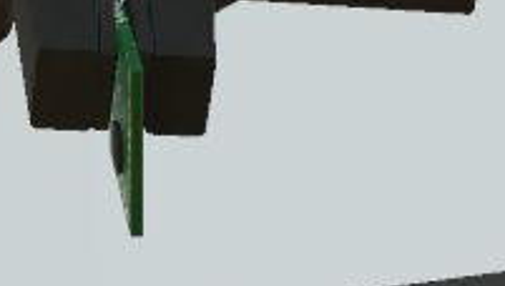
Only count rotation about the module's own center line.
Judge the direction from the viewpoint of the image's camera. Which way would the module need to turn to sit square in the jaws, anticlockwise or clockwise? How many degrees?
4° clockwise
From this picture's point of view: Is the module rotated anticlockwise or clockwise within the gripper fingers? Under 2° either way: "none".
anticlockwise
